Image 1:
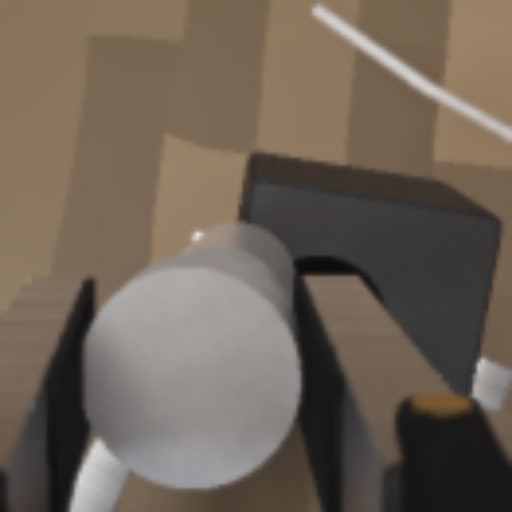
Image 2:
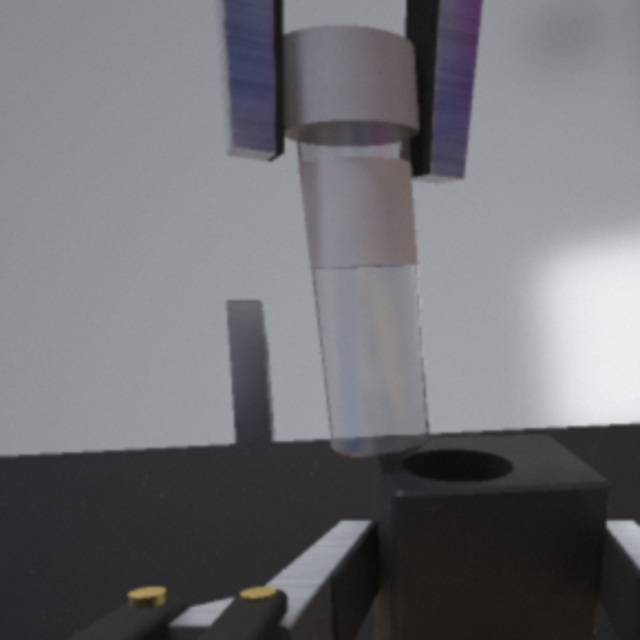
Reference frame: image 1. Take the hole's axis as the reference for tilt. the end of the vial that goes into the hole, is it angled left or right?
right
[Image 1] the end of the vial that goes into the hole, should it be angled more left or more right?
left
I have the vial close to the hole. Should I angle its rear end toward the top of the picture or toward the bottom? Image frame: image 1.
Bottom
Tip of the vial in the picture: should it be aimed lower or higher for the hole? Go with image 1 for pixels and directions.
higher
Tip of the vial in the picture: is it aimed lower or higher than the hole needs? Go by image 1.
lower
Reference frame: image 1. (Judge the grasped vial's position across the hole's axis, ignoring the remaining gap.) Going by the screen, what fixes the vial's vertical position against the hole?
Bring it lower
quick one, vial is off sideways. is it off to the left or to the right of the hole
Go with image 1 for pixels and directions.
to the left
